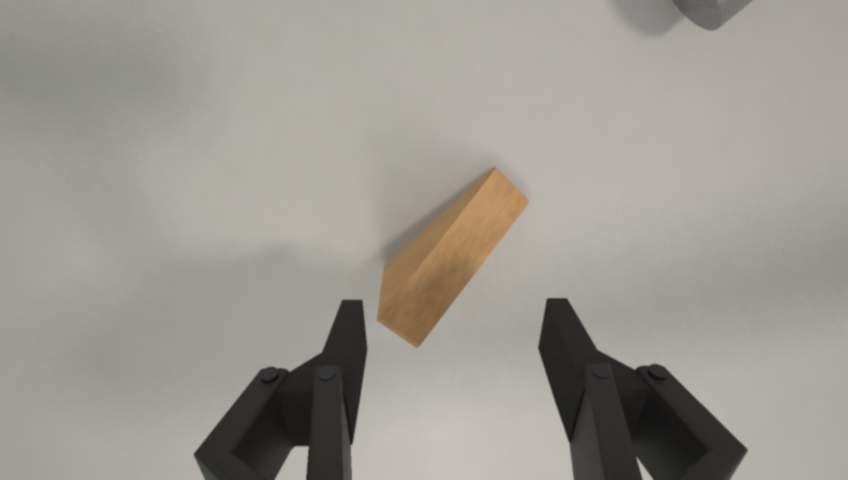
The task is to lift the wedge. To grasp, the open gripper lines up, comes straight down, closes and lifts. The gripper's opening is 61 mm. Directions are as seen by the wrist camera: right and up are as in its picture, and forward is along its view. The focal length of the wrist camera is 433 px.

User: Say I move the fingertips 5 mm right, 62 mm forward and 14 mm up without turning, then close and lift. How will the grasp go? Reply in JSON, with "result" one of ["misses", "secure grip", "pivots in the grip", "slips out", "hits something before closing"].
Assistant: {"result": "hits something before closing"}

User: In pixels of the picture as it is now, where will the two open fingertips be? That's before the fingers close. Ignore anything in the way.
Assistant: [393, 271] and [518, 270]
